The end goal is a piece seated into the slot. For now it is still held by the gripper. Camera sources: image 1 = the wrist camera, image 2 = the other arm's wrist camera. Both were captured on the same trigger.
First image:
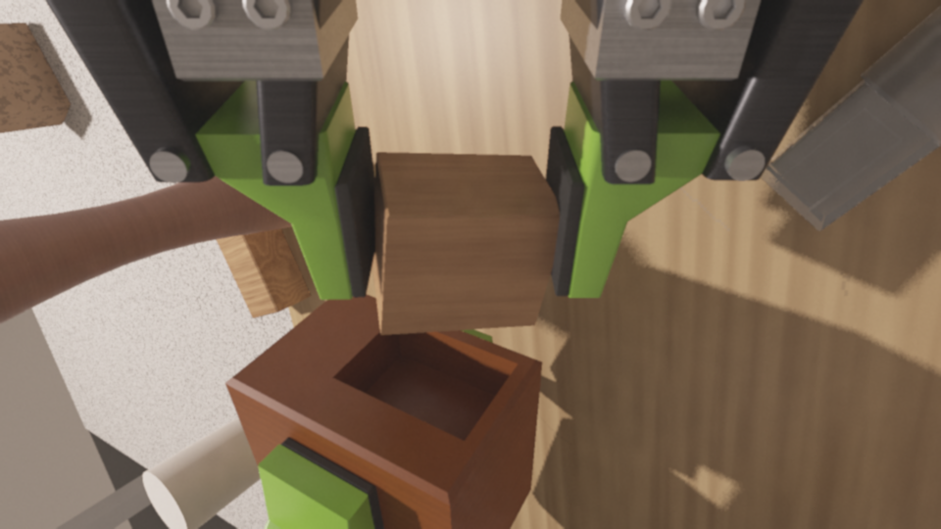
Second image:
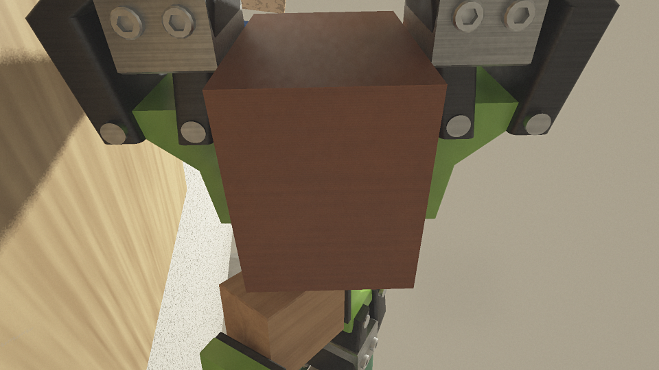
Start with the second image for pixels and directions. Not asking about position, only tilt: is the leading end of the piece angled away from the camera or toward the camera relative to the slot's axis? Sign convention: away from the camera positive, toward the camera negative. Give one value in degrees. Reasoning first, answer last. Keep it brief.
Leading end at (284, 273)
20 mm back along its center line: (287, 327)
If it were straight, that would be at (289, 318)
The difference has a component of 9.4 px toward the camera
At about 2.92 px/mm, that's 9.4 / 2.92 = 3.2 mm
Its back end leans asin(3.2 / 20) = 9° that way, so its leading end points away from the camera
Final answer: 9
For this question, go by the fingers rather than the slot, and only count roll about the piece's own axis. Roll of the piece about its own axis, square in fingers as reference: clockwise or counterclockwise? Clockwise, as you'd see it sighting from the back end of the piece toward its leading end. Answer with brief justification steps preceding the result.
Across its leading end, its midline runs from (241, 300) to (319, 250)
Square in the fingers, that would run from (249, 305) to (312, 246)
So it's rolled about 11° counterclockwise
Final answer: counterclockwise
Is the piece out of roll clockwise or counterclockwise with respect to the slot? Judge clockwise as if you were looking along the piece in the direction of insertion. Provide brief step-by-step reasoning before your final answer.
Across its leading end, its midline runs from (241, 300) to (319, 250)
Matched to the slot, that would run from (278, 311) to (288, 243)
So it's rolled about 42° counterclockwise
Final answer: counterclockwise
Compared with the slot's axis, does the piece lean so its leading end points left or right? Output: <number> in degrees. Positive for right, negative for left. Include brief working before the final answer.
Leading end at (284, 273)
20 mm back along its center line: (287, 327)
If it were straight, that would be at (289, 318)
The difference has a component of 2.5 px left
At about 3.42 px/mm, that's 2.5 / 3.42 = 0.7 mm
Its back end leans asin(0.7 / 20) = 2° that way, so its leading end points right
Final answer: 2
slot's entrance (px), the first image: (426, 370)
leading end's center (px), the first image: (450, 294)
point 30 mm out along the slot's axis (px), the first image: (415, 241)
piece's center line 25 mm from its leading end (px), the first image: (468, 182)
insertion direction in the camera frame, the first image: [0.01, 0.81, 0.58]
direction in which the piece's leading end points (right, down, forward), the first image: [-0.14, 0.77, 0.63]
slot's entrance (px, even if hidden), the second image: (315, 235)
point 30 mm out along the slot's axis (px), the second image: (319, 310)
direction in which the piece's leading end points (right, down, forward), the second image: [0.00, -0.90, -0.44]
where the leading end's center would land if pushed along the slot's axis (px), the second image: (279, 237)
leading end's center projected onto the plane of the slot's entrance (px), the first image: (452, 343)
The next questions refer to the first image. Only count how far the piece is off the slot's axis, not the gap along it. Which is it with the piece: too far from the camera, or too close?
Too far from the camera, 6.9 mm.
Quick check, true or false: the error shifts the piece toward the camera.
False
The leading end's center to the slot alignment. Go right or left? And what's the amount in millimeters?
left, 5.6 mm
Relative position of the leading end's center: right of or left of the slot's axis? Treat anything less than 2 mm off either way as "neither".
right
